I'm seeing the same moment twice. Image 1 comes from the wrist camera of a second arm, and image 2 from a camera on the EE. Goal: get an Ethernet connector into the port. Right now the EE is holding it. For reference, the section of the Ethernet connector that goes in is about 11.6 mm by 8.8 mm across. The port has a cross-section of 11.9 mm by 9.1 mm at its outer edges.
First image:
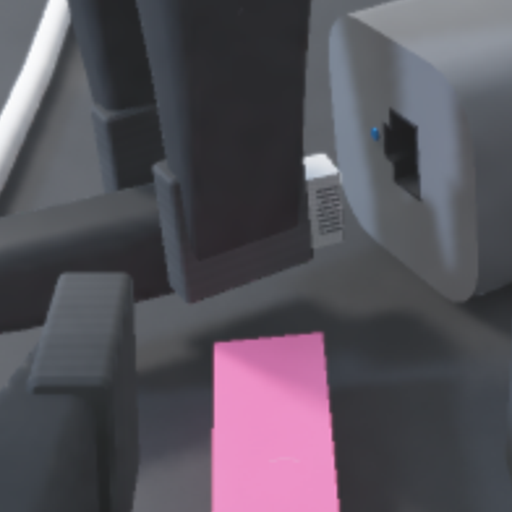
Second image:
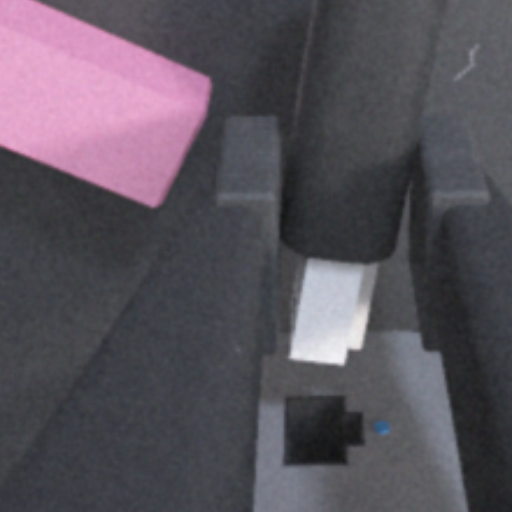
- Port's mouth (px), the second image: (315, 429)

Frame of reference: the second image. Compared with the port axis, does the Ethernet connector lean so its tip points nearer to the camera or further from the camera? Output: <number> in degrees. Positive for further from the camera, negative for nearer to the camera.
1
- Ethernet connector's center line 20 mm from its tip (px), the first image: (205, 227)
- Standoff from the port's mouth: 12.3 mm
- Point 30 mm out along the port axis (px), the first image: (226, 215)
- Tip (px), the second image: (316, 333)
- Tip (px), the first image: (335, 196)

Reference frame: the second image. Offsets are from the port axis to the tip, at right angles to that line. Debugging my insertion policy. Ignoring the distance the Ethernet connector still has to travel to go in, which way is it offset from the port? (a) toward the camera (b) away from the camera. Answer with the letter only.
b

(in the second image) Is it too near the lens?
No

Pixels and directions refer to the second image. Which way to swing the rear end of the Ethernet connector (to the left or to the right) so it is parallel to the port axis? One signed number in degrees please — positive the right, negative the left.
-9

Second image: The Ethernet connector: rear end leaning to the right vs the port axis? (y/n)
Yes
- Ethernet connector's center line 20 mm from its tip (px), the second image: (342, 196)
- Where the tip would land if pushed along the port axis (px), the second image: (316, 413)
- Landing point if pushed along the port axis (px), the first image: (405, 172)

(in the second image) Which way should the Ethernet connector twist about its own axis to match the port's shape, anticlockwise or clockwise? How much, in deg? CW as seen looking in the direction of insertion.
0°
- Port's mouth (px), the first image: (405, 154)
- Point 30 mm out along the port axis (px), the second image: (316, 223)
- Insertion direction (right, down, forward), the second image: [-0.02, 0.93, 0.36]
